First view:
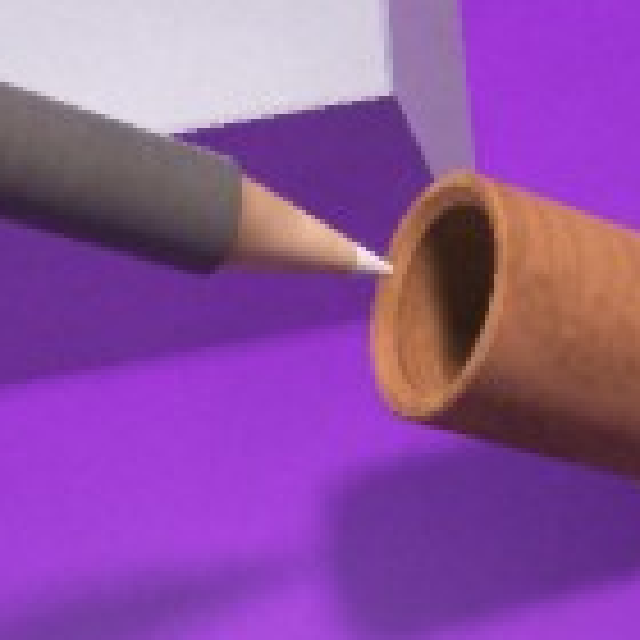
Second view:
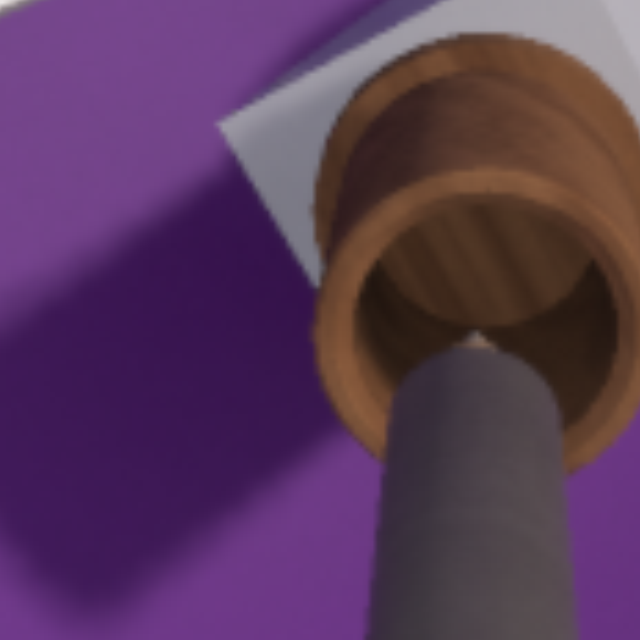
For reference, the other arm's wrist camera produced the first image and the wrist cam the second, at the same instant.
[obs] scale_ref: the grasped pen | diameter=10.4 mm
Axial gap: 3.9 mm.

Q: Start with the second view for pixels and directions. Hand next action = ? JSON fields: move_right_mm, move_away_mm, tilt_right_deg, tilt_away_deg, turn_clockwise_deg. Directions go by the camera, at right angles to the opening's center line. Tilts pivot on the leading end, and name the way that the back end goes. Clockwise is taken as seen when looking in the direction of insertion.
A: {"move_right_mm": 0.7, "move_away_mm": 1.2, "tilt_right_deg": 0, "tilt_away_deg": 0, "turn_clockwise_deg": 0}

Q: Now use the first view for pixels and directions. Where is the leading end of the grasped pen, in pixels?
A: [390, 271]

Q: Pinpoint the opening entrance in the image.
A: [433, 295]

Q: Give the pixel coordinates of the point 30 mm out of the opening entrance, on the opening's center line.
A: [92, 190]

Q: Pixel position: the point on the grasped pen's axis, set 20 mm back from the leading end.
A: [165, 201]

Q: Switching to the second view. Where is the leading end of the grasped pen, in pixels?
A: [474, 340]

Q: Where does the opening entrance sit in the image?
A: [485, 339]

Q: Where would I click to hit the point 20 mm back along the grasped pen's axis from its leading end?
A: [473, 454]

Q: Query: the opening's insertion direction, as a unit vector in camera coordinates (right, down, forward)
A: [-0.01, -0.37, 0.93]

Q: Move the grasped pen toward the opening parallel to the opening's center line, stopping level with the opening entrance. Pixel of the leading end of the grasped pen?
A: [474, 321]

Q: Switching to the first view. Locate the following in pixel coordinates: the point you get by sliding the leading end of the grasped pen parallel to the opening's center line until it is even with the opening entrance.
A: [430, 284]

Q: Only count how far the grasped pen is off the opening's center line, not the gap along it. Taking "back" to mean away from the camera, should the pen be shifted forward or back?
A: forward
